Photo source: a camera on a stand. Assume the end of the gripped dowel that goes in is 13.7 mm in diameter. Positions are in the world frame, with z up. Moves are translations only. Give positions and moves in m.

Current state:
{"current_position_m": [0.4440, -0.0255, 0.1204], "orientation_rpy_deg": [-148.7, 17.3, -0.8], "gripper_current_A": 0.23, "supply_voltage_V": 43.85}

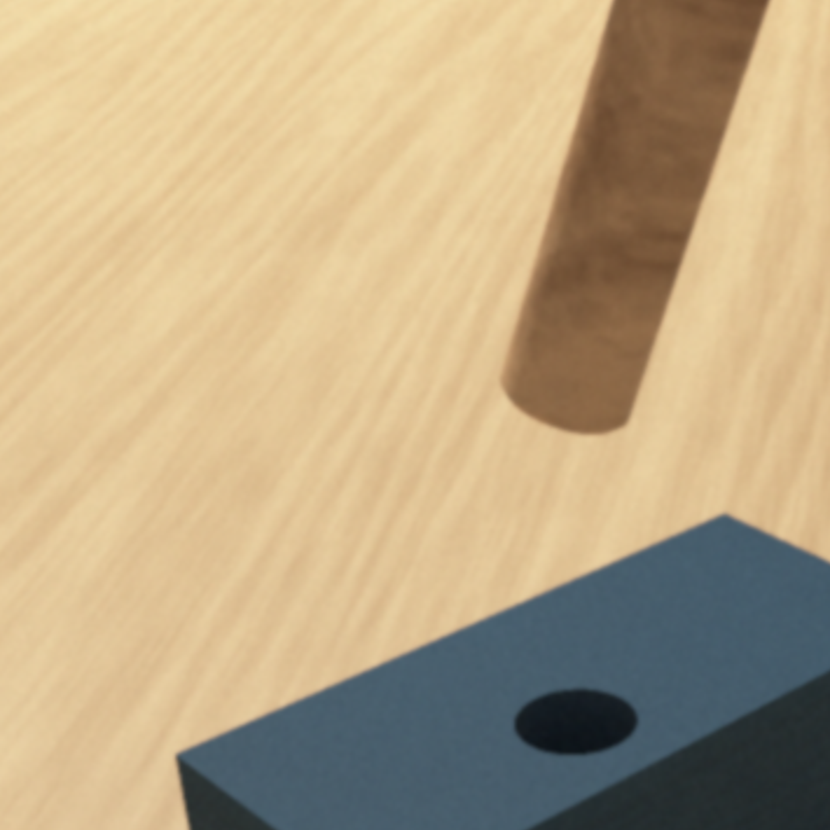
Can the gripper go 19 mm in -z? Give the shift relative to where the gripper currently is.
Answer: [0.0000, 0.0000, -0.0190]
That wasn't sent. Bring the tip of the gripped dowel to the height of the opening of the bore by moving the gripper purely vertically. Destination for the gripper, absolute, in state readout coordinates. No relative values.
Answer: [0.4440, -0.0255, 0.0803]
